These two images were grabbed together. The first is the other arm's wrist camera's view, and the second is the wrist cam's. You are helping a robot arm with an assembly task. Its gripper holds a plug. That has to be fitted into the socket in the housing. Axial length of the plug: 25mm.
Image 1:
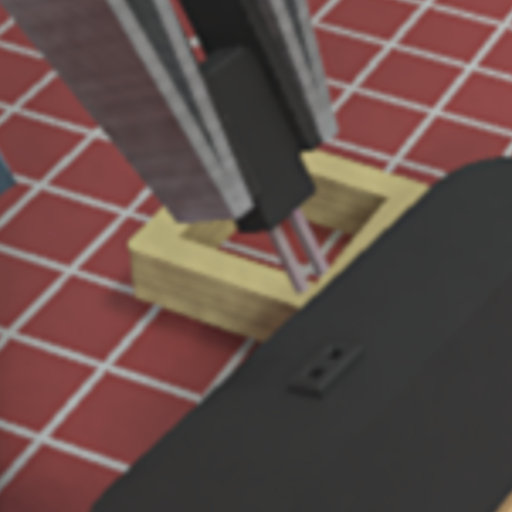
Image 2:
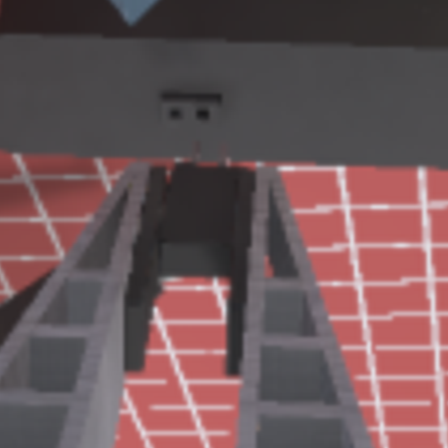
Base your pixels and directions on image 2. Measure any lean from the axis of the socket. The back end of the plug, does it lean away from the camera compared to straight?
No
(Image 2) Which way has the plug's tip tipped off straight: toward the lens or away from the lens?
Away from the lens, by 12°.
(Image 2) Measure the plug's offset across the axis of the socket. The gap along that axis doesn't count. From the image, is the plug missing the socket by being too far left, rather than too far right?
No
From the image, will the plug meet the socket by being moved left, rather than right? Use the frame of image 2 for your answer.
Yes
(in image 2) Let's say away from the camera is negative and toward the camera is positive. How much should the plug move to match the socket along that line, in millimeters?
-2 mm
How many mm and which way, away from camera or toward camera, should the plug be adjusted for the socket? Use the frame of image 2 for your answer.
2 mm away from the camera.
